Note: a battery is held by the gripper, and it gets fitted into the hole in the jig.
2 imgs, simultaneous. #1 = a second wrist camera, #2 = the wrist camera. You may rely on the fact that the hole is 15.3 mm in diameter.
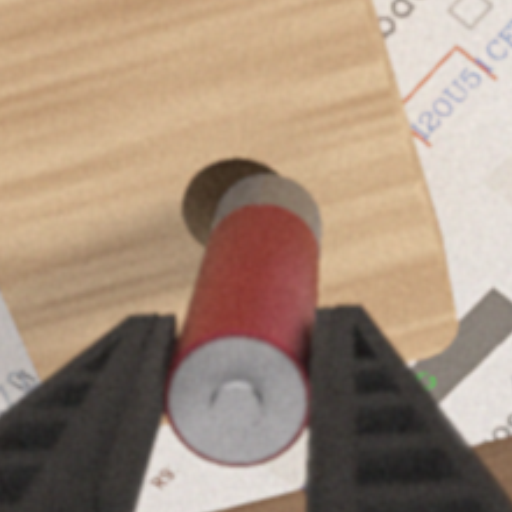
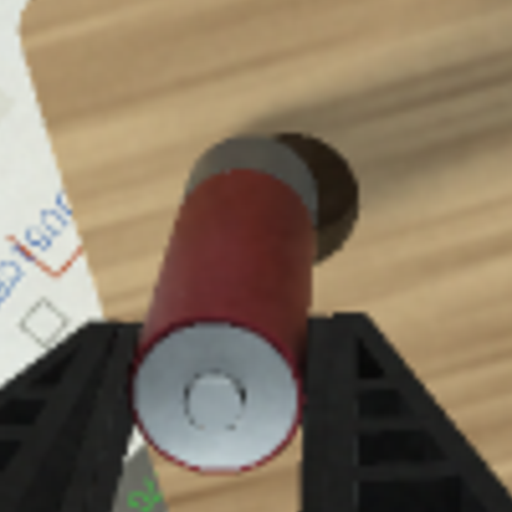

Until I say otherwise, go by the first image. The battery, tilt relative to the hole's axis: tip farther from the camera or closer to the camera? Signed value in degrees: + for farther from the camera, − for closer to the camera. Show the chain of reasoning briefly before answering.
Tip at (268, 224)
50 mm back along its center line: (237, 401)
If it were straight, that would be at (249, 475)
The difference has a component of 68.5 px closer to the camera
At about 8.63 px/mm, that's 68.5 / 8.63 = 7.9 mm
Its tail end leans asin(7.9 / 50) = 9° that way, so its tip points farther from the camera
So: +9
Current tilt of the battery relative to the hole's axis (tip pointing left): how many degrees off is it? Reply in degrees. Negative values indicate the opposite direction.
-2
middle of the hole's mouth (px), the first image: (238, 208)
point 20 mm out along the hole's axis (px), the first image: (228, 287)
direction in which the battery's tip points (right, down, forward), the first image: [-0.02, -0.20, 0.98]
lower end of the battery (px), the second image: (250, 196)
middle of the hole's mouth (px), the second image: (290, 201)
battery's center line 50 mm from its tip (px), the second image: (215, 398)
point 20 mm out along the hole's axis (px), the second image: (279, 235)
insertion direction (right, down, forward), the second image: [0.00, -0.04, 1.00]
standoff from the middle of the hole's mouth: 2.8 mm
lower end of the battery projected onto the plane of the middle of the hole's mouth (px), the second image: (252, 192)
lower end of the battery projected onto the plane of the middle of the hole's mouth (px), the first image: (269, 214)
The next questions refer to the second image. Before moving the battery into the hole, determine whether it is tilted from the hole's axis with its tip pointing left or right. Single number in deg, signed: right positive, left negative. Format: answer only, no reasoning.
-1
